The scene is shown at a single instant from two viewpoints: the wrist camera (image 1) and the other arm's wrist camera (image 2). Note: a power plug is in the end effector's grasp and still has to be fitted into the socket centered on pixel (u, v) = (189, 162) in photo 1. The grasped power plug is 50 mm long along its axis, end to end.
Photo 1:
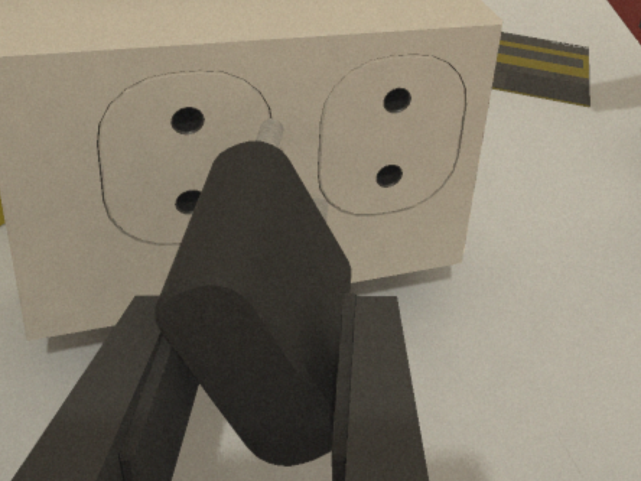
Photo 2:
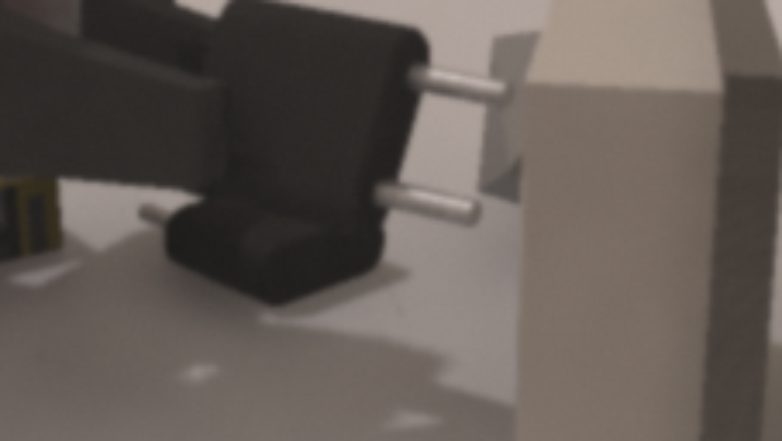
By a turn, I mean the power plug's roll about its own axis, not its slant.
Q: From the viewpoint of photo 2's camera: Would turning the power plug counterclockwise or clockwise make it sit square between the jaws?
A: Counterclockwise

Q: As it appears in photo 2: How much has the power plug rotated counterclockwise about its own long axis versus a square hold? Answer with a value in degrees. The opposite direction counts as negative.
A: -24.7

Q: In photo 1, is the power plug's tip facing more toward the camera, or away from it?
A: Away

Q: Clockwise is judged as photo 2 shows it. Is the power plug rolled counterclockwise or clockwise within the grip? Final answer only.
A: Clockwise

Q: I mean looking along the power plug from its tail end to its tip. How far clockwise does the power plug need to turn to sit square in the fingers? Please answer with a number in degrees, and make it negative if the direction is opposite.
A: 24.7
